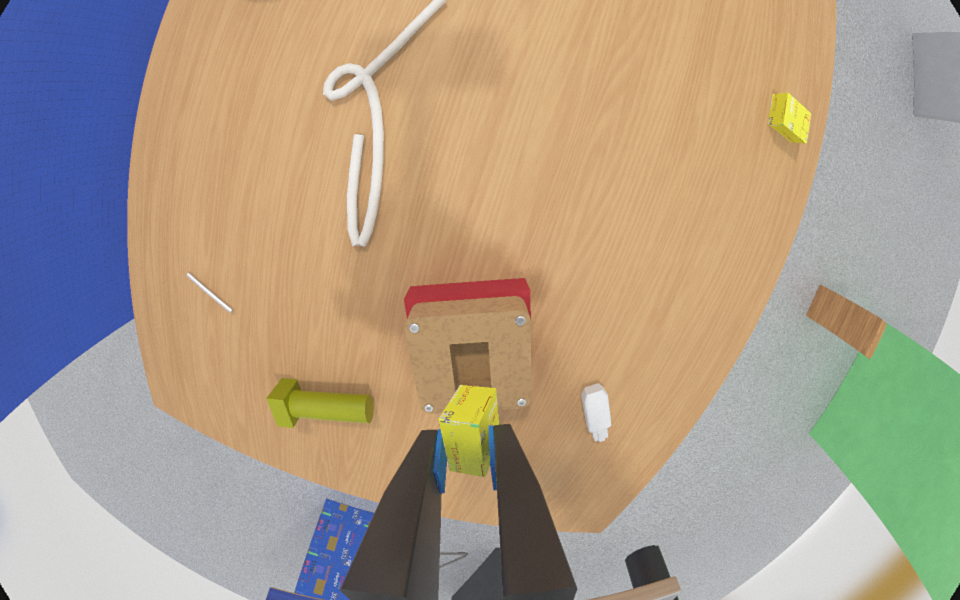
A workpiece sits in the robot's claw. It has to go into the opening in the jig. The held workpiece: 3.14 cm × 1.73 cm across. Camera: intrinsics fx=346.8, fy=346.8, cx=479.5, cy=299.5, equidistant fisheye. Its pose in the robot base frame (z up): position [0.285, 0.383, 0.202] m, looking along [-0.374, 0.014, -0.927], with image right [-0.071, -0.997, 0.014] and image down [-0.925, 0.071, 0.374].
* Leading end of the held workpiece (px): [481, 413]
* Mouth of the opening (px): [471, 370]
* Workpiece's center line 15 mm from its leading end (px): [471, 432]
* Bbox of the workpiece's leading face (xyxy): [460, 384, 500, 439]
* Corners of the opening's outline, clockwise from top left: [449, 344], [488, 341], [491, 394], [456, 396]
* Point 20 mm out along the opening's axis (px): [471, 392]
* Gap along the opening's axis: 31.6 mm
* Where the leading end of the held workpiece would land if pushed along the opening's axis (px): [480, 376]
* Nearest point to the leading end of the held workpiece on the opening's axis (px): [470, 406]
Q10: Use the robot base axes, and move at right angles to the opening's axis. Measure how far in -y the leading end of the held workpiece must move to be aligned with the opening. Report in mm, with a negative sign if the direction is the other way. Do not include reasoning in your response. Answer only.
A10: -4.6
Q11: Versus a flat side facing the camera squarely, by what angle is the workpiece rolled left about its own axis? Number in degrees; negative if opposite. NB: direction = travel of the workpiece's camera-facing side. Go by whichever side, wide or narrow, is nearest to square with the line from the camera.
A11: 25
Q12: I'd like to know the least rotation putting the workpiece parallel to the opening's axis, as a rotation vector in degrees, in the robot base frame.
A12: [18, -3, 0]
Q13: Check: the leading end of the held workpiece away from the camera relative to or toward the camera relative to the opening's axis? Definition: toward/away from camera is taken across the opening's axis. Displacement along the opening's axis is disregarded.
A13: Away
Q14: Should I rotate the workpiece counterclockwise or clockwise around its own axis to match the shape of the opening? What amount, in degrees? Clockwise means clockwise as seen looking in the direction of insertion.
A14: Clockwise, 2 degrees
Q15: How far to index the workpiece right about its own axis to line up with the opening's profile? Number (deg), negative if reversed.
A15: 2
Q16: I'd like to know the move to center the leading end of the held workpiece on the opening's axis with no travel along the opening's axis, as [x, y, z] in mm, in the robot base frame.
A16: [4.4, 4.6, 0.0]
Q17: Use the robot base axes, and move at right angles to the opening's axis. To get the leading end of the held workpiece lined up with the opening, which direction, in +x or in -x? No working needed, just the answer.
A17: +x
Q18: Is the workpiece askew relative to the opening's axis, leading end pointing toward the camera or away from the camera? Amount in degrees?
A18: Away, 2 degrees
